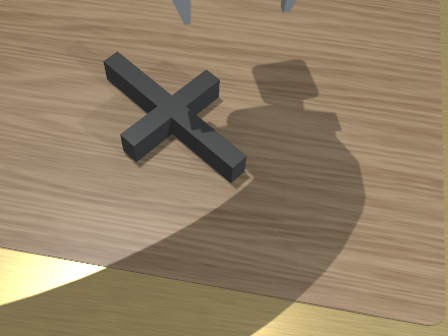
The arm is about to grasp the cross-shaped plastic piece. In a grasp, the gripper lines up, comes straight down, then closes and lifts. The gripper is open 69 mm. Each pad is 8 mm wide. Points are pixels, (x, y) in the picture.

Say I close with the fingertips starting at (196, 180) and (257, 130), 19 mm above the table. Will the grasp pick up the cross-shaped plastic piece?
Yes.
